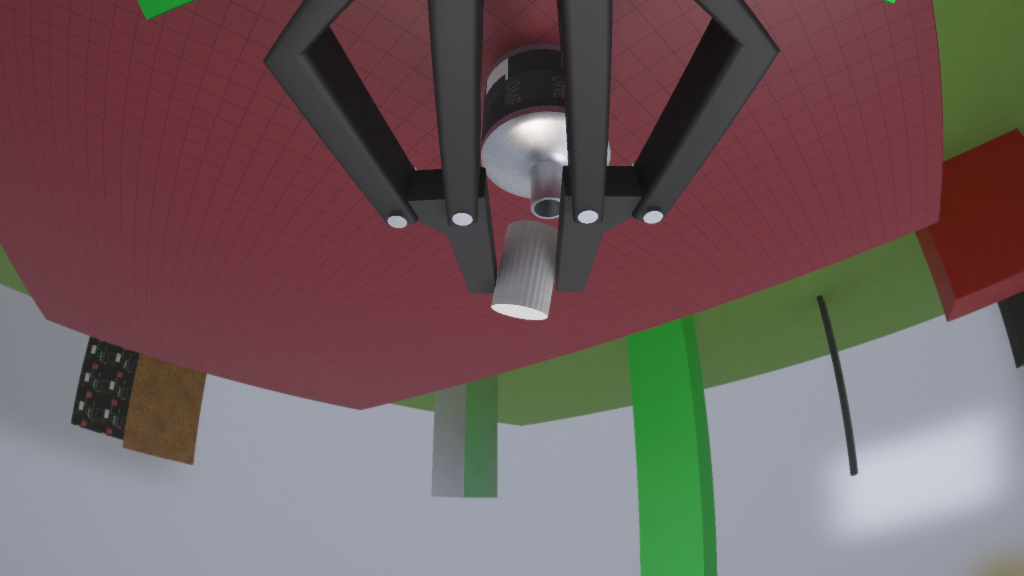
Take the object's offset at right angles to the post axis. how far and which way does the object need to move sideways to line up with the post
5 mm right

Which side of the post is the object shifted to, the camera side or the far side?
The camera side, 1 mm.

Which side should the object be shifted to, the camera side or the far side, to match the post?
The far side, 1 mm.

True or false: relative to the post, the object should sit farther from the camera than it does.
True

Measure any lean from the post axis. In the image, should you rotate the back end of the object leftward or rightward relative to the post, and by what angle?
Rightward, 11°

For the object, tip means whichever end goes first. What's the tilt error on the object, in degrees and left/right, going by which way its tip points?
11° right

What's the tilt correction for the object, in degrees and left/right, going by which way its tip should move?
11° left

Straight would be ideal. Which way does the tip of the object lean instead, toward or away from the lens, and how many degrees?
Toward the lens, 10°

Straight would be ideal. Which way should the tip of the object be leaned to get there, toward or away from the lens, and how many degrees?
Away from the lens, 10°

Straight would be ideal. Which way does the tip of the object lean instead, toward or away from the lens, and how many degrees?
Toward the lens, 10°
